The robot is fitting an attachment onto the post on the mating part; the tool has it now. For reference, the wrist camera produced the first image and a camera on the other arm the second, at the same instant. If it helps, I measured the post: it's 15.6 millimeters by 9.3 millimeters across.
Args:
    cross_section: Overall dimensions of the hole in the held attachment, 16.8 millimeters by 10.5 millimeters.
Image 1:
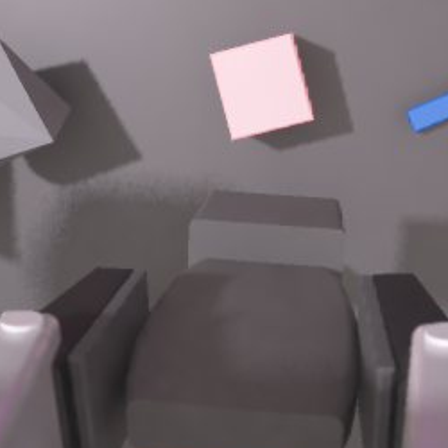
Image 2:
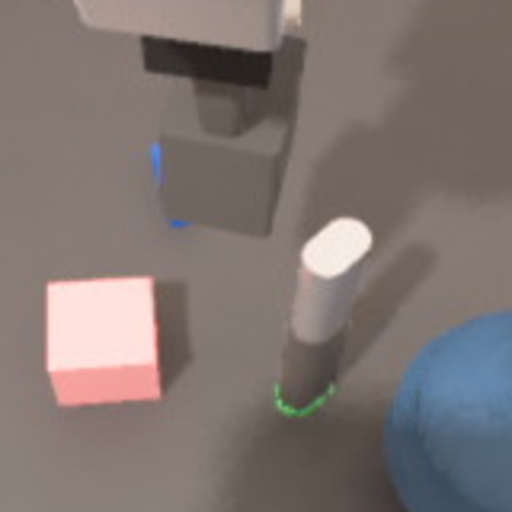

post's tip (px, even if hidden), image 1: [250, 322]
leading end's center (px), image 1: [272, 242]
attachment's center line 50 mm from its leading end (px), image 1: [251, 343]
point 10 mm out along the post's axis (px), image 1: [246, 339]
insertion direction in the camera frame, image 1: [0.03, -0.12, 0.99]
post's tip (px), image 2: [337, 246]
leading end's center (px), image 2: [230, 173]
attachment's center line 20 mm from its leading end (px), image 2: [233, 101]
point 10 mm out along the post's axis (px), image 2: [344, 217]
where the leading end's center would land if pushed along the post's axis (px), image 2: [228, 206]
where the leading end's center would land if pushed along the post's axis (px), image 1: [274, 229]
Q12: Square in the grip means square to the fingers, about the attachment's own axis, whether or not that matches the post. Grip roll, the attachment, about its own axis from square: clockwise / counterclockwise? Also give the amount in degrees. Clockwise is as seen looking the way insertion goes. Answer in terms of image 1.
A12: clockwise, 3.5°
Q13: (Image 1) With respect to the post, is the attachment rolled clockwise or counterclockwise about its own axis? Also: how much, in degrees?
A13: counterclockwise, 32.7°
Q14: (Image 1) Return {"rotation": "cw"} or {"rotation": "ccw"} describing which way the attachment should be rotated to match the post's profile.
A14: {"rotation": "cw"}
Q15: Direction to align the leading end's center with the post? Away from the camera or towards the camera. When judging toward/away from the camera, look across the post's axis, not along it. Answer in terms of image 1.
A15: away
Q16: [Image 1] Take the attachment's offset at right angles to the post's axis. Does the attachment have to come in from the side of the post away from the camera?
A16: No
